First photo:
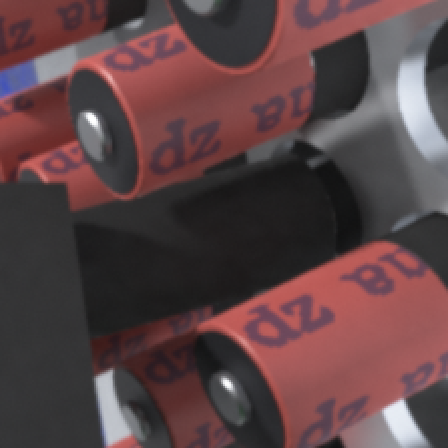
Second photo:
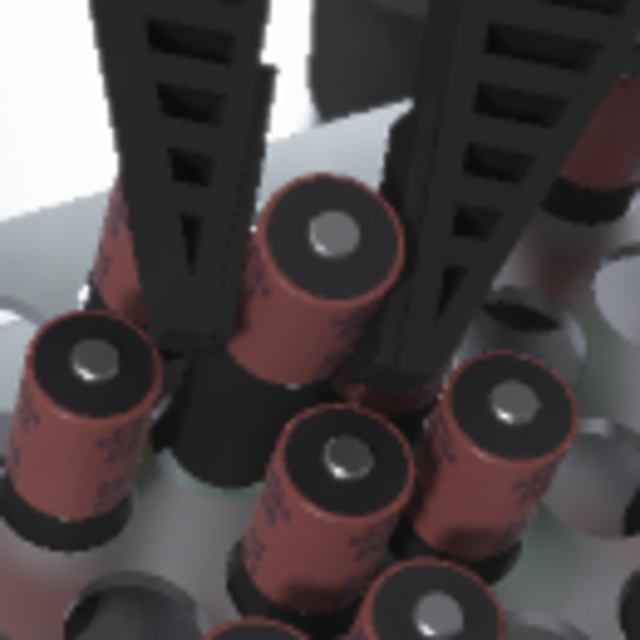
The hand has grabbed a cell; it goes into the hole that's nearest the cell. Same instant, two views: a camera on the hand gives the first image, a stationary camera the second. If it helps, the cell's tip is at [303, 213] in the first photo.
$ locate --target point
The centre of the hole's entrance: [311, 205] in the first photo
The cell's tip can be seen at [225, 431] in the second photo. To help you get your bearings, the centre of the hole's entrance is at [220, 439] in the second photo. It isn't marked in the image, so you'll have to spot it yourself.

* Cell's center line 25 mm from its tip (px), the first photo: [98, 270]
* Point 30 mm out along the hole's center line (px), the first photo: [86, 308]
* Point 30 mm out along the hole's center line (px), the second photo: [270, 286]
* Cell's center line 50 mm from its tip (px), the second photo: [332, 237]
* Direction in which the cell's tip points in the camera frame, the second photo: [-0.10, 0.35, 0.93]
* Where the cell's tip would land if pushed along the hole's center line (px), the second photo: [223, 437]
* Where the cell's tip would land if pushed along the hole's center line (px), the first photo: [312, 209]
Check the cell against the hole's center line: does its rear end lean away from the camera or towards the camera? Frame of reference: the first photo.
Away
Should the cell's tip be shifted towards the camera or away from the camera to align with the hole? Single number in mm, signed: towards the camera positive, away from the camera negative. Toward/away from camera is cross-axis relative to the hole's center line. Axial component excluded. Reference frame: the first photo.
0.2
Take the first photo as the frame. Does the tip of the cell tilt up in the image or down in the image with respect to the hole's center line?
Down
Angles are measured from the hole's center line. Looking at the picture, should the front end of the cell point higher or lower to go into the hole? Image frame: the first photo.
higher
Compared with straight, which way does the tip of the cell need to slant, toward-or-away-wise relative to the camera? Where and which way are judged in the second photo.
Toward the camera
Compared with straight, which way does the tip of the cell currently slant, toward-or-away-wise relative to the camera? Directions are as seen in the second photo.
Away from the camera
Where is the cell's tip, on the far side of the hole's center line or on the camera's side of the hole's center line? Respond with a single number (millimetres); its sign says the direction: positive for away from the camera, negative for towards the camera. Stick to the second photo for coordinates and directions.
0.4
